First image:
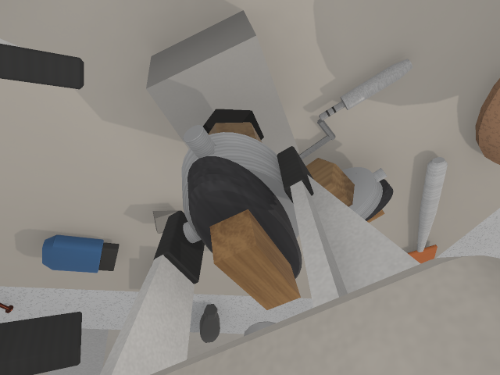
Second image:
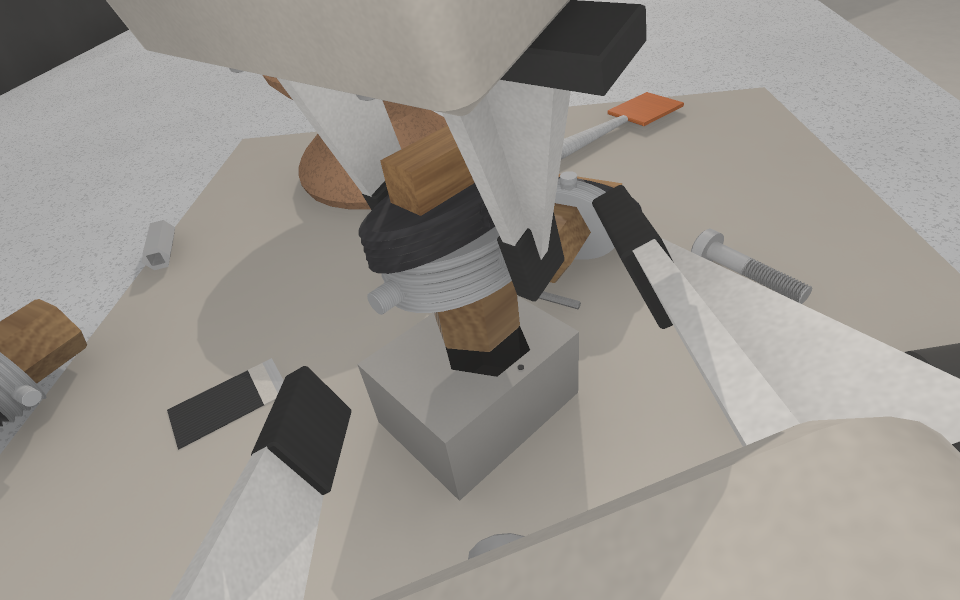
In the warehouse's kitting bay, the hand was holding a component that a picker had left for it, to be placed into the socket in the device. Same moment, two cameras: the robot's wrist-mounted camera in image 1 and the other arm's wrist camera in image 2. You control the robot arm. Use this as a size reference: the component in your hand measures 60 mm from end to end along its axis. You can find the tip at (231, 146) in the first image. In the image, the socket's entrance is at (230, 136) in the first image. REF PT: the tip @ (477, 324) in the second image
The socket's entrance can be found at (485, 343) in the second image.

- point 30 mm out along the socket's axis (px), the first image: (240, 184)
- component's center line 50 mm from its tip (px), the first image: (255, 250)
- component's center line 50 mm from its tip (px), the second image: (453, 177)
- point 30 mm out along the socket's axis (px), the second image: (475, 269)
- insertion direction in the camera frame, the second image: [0.11, 0.75, 0.65]
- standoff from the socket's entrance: 10 mm
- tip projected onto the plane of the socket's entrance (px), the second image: (480, 347)
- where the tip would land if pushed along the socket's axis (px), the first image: (228, 132)
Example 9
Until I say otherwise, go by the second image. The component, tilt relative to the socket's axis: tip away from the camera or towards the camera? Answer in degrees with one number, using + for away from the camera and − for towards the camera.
-1
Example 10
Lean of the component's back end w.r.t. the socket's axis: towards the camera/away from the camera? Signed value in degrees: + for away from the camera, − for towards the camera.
1
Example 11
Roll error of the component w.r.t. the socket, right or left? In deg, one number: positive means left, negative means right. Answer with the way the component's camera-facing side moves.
-3
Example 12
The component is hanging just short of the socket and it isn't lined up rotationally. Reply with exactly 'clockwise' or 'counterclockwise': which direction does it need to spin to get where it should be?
clockwise
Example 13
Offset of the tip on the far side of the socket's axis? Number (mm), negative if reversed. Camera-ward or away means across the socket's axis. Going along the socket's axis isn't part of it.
-1
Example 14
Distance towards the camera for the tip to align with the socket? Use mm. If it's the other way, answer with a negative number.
-1
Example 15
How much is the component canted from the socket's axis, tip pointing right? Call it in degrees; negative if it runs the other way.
1
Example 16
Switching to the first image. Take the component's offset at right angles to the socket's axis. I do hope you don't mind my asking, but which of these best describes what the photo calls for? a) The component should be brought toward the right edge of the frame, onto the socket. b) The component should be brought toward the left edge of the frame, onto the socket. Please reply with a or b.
a
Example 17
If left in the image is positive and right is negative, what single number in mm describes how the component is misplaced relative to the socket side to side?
+1 mm
